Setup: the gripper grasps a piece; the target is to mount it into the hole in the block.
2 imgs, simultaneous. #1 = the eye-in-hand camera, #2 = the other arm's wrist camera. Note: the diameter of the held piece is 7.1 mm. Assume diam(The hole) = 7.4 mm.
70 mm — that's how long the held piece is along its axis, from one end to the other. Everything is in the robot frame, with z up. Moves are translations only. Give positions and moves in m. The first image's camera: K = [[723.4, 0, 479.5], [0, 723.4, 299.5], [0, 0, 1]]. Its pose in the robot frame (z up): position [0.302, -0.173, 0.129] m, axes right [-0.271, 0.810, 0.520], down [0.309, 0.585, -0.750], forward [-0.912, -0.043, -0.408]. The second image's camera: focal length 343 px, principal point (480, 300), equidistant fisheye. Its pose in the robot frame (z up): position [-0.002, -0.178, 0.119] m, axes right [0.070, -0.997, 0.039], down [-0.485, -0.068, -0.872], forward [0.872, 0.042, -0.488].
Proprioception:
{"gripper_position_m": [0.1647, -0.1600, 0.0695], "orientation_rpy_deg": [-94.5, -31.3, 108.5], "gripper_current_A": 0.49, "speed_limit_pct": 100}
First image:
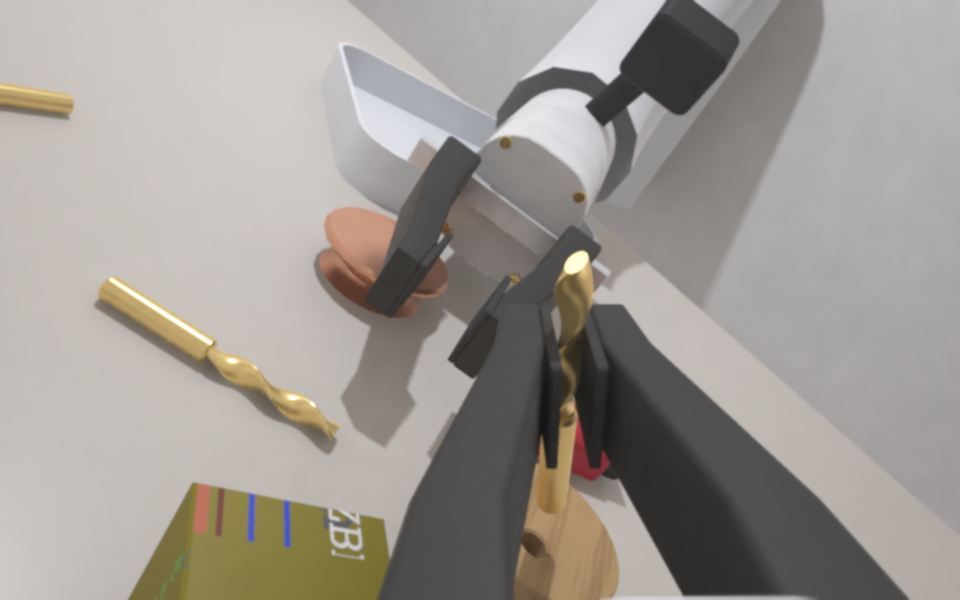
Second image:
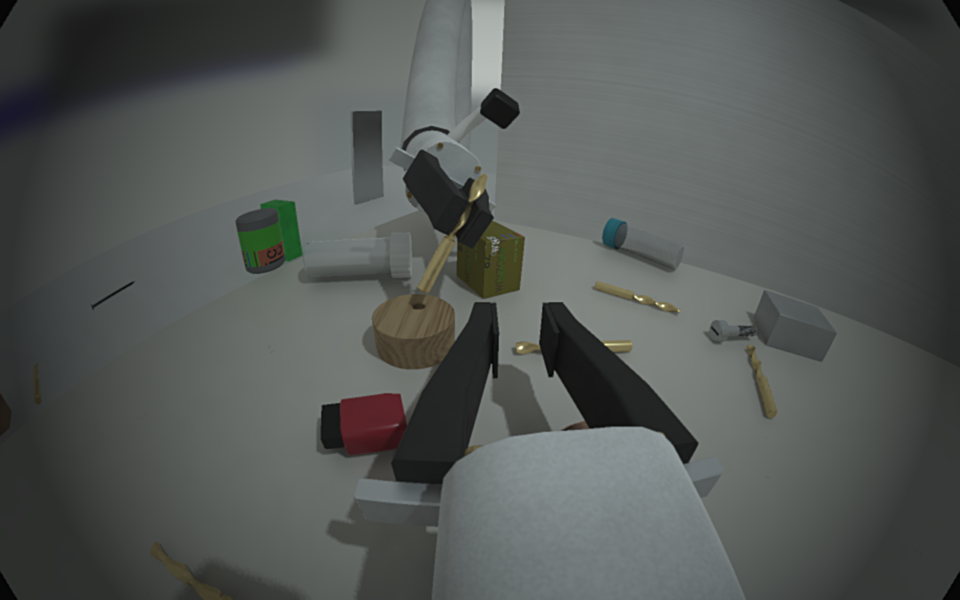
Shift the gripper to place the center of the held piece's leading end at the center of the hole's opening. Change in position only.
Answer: [0.0019, 0.0031, -0.0108]
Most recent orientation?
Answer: [-94.5, -31.3, 108.5]
